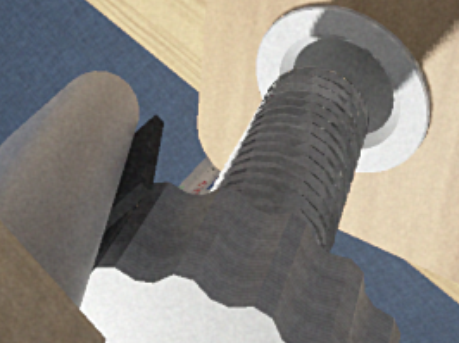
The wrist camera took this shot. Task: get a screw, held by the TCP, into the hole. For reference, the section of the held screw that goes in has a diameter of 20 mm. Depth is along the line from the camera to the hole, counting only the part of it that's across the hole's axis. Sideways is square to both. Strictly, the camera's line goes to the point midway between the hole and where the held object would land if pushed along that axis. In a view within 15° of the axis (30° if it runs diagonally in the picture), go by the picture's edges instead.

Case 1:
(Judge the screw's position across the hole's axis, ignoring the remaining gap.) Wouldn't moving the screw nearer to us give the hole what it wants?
No
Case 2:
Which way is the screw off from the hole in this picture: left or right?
left
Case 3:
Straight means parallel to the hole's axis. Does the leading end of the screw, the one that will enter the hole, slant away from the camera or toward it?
away
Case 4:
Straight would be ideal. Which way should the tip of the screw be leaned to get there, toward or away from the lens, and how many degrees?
Toward the lens, 13°
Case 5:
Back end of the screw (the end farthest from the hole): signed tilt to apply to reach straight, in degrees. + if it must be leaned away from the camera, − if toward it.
13°
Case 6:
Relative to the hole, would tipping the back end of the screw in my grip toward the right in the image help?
No
